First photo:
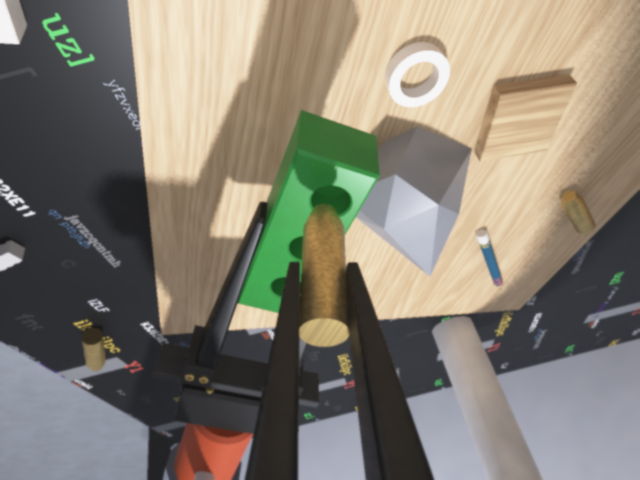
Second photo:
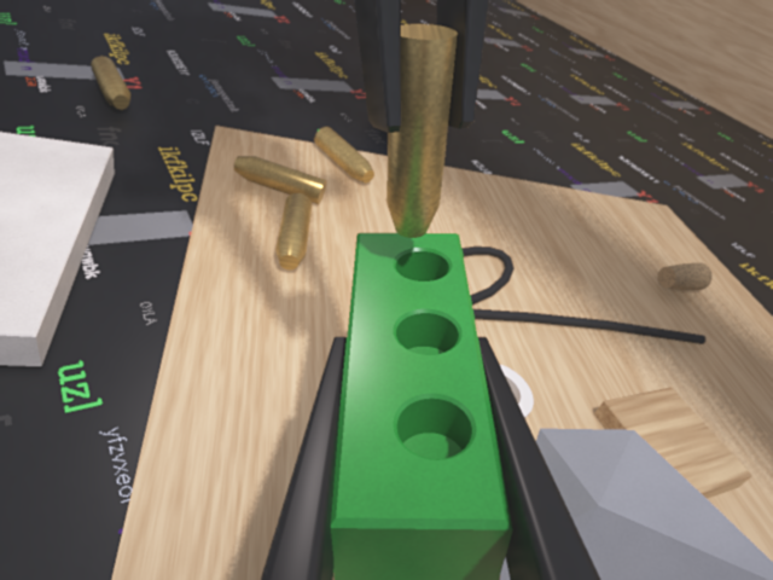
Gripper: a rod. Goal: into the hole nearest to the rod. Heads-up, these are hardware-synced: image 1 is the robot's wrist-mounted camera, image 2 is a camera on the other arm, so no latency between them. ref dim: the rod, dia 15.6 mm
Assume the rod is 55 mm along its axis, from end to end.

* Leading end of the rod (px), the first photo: (323, 213)
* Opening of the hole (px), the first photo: (330, 202)
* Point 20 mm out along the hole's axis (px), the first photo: (329, 236)
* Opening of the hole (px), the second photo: (422, 263)
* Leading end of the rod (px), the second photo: (411, 229)
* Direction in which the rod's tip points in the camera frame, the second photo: [-0.03, 0.80, 0.61]
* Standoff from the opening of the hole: 11 mm
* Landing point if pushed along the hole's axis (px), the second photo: (410, 259)
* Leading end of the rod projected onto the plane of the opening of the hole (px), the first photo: (324, 195)
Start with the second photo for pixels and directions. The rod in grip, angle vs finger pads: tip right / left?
Right
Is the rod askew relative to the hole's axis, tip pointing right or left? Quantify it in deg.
Left, 1.4°
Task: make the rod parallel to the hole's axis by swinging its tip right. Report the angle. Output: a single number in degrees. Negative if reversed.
1.4
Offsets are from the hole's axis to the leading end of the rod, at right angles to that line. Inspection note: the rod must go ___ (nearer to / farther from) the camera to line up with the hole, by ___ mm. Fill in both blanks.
Nearer to, 2 mm
